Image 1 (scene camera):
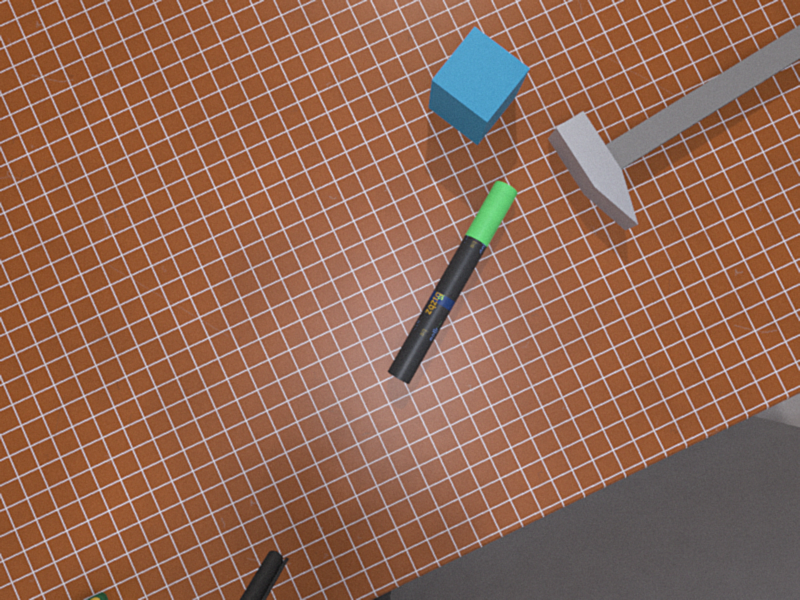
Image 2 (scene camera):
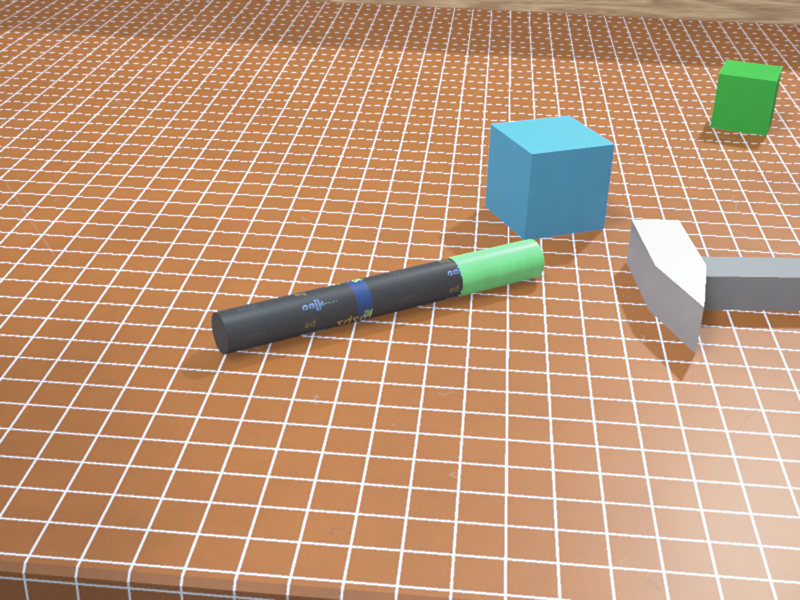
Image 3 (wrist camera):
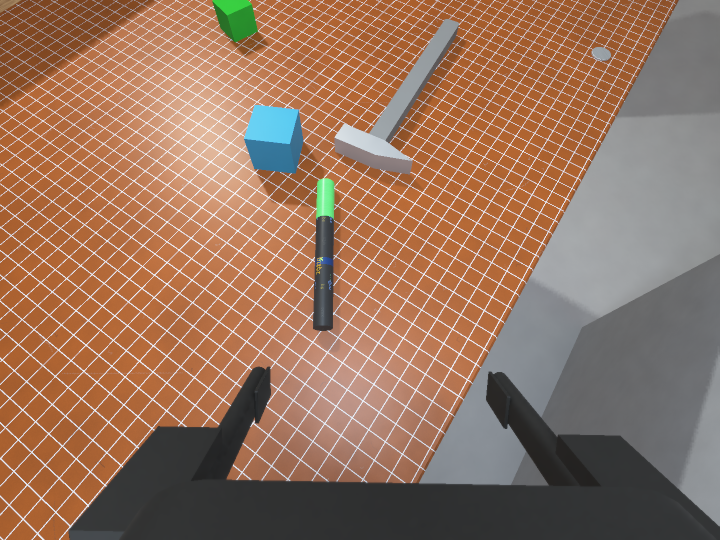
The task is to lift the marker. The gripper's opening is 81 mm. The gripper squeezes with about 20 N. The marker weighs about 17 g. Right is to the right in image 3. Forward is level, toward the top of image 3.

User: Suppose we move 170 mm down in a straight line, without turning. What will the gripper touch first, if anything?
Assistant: The table
